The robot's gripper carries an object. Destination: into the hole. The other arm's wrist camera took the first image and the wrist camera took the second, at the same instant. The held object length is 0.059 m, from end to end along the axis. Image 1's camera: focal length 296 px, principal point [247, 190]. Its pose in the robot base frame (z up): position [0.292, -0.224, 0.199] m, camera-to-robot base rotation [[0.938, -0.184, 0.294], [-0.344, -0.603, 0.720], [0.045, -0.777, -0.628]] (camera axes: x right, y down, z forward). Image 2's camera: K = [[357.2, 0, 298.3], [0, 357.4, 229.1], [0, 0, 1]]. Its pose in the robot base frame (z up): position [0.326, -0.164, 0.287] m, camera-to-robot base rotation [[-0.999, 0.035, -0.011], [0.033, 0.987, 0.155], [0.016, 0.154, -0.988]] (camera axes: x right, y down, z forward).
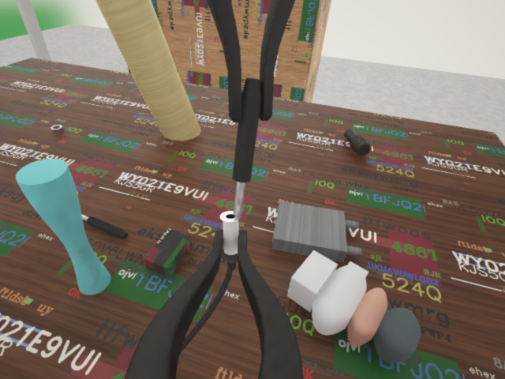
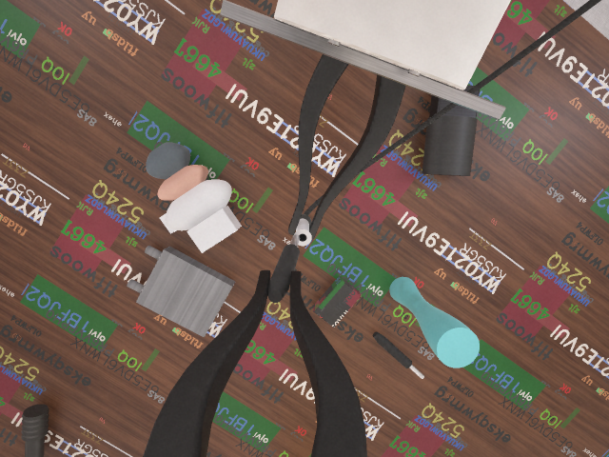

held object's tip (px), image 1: [237, 214]
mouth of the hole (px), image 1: [230, 216]
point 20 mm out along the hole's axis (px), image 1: [229, 176]
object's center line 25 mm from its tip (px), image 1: [243, 163]
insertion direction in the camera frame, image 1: [0.00, 0.90, 0.44]
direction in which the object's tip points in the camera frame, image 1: [-0.12, 0.90, 0.43]
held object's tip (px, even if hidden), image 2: [296, 237]
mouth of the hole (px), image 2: [302, 237]
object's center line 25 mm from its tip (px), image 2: [289, 258]
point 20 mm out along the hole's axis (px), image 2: [302, 254]
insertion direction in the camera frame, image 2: [0.01, -0.37, 0.93]
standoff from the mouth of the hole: 0 mm
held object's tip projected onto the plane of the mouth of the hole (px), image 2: [296, 237]
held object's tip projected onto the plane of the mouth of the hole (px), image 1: [237, 215]
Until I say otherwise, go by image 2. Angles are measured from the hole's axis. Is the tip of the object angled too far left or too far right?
Too far right
